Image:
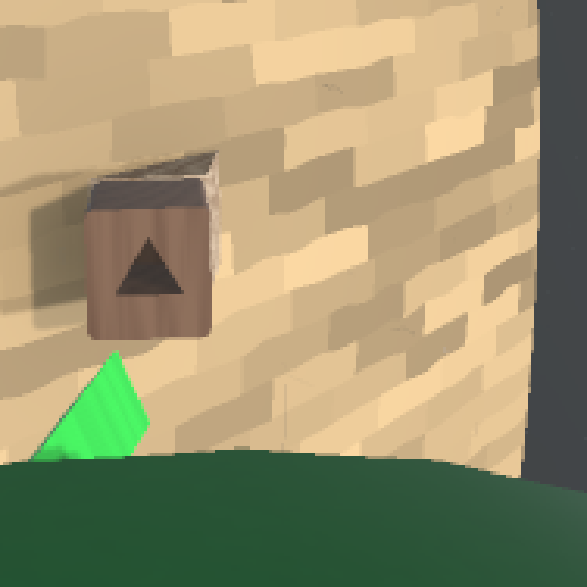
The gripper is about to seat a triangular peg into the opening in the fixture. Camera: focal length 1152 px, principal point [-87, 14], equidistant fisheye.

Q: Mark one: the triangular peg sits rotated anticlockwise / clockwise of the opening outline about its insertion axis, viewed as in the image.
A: clockwise

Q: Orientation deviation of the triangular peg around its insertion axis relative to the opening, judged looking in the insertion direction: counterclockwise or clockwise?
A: clockwise

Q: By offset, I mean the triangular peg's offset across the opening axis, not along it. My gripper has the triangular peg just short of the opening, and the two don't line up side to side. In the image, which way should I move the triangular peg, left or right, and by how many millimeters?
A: Right, 4 mm

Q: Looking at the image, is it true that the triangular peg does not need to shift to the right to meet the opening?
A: No

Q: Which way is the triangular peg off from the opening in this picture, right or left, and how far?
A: Left, 4 mm

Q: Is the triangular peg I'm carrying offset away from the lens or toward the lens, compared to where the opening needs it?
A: It's offset toward the lens.

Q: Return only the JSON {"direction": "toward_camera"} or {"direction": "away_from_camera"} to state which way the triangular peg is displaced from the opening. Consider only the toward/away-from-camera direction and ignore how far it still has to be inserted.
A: {"direction": "toward_camera"}

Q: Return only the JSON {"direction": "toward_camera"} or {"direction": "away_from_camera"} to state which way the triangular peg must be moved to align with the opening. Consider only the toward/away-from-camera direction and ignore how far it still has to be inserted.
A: {"direction": "away_from_camera"}

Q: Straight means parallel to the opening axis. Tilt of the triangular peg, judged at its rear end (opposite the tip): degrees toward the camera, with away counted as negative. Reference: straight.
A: -3°

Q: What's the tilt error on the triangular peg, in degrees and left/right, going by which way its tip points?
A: 13° right
